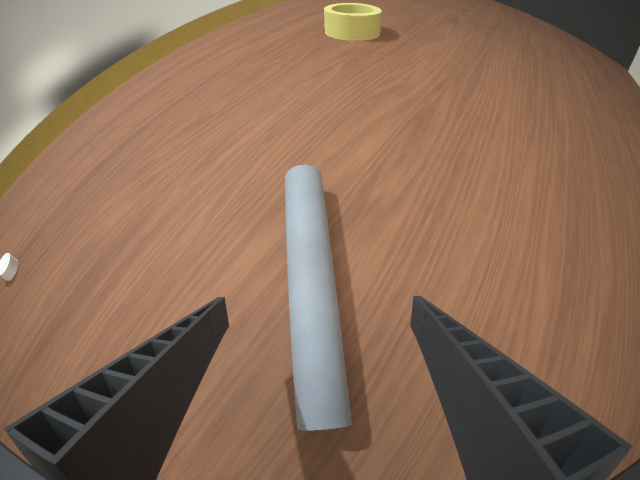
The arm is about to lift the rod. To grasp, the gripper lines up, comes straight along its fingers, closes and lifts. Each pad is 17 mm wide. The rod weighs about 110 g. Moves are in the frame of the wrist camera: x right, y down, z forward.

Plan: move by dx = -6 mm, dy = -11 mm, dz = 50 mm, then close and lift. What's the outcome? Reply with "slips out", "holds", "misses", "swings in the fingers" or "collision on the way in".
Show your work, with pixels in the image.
Open fingertips: (241, 277) and (380, 276)
Their height above the table: 12 mm
Way in: clear.
The fingers overlap it by 32 mm from their tips.
Width at the pads: 30 mm
Once gripped, the pads press on it about 5° from head-on.
Weight: about 110 g
Center of mass: (311, 281)
The pads can hold that.
Answer: holds
